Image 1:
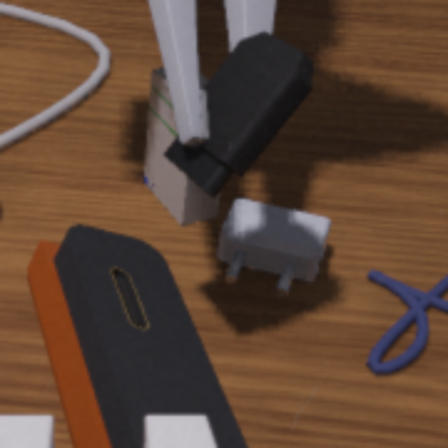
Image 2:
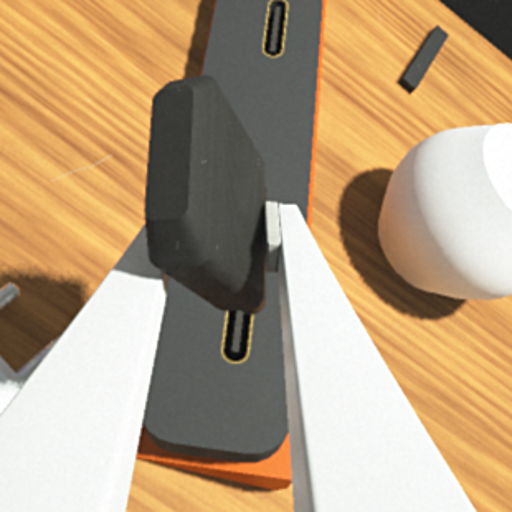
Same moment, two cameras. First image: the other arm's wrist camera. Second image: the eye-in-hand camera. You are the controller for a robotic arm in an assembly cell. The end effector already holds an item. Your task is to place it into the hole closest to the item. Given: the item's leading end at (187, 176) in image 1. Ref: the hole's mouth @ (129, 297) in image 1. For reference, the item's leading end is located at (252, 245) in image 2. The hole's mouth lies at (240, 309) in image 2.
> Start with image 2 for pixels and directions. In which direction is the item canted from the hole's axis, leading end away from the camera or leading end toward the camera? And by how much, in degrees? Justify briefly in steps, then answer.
Leading end at (252, 245)
30 mm back along its center line: (206, 193)
If it were straight, that would be at (264, 160)
The difference has a component of 32.3 px toward the camera
At about 4.73 px/mm, that's 32.3 / 4.73 = 6.8 mm
Its rear end leans asin(6.8 / 30) = 13° that way, so its leading end points away from the camera
Answer: away, 13°

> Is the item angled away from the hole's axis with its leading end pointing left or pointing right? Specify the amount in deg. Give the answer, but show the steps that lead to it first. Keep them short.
Leading end at (252, 245)
30 mm back along its center line: (206, 193)
If it were straight, that would be at (264, 160)
The difference has a component of 52.7 px left
At about 5.79 px/mm, that's 52.7 / 5.79 = 9.1 mm
Its rear end leans asin(9.1 / 30) = 18° that way, so its leading end points right
Answer: right, 18°

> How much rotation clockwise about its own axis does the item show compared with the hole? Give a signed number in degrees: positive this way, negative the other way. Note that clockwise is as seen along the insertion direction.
-4

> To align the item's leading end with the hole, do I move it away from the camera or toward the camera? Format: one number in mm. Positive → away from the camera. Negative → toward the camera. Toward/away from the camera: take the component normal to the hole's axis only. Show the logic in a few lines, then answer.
Image 2: leading end at (252, 245), hole at (240, 309)
Image 1: leading end at (187, 176), hole at (129, 297)
Let g be the gap along the axis, d the offset away from image 2's camera, and s the offset to the right in image 2
s ≈ 0.9 mm
In image 2 it looks 13.8 mm out along the axis: 0.41 g + 0.91 d - 0.01 s = 13.8
In image 1 it looks 40.8 mm out along the axis: 0.86 g - 0.43 d - 0.27 s = 40.8
Solving: g = 45.1 mm, d = -5.2 mm
Answer: 5.2

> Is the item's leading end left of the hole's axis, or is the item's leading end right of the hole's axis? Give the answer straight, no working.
right
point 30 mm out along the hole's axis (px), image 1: (171, 225)
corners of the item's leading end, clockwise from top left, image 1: (159, 152), (172, 162), (217, 201), (204, 191)
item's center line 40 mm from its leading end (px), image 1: (273, 66)
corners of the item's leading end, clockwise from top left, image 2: (240, 183), (267, 180), (266, 313), (237, 314)
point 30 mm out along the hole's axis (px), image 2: (246, 258)
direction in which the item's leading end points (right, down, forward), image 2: [0.32, 0.32, 0.89]
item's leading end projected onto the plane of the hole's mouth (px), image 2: (241, 326)
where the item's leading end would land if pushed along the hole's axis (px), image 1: (123, 287)
